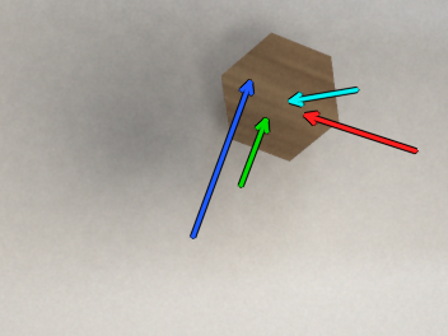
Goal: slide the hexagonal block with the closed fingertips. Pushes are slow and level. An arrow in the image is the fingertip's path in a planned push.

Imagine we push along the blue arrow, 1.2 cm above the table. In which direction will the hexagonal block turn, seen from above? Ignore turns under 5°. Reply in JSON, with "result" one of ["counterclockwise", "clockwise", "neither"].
{"result": "clockwise"}
